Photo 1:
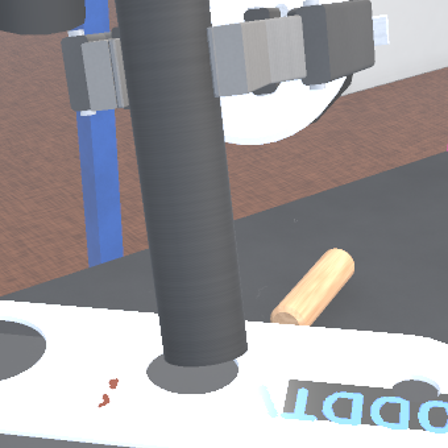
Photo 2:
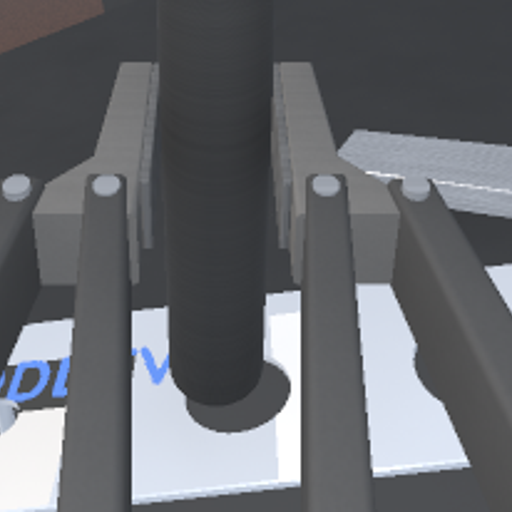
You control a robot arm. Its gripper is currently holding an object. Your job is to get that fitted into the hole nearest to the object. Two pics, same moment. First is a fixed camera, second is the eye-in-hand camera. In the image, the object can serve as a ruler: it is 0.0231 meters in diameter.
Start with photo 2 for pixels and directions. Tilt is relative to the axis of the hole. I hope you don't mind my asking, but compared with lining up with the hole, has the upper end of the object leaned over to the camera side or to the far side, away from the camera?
Camera side

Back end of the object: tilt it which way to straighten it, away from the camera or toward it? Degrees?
Away from the camera, 16°

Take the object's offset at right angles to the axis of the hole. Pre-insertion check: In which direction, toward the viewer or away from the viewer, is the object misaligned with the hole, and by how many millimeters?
Away from the viewer, 3 mm

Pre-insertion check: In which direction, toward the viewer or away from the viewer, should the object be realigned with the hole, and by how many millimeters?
Toward the viewer, 3 mm

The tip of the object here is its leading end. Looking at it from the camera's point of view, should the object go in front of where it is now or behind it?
front

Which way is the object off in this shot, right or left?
It's off to the left.

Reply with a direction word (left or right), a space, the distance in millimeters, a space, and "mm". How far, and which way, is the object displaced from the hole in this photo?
left 4 mm

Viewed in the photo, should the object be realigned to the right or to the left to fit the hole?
Right

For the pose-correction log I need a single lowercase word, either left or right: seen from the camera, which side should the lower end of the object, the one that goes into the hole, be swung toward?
right

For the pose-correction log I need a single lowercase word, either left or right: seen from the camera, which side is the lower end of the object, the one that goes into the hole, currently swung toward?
left

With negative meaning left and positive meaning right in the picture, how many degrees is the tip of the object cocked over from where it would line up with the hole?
-7°
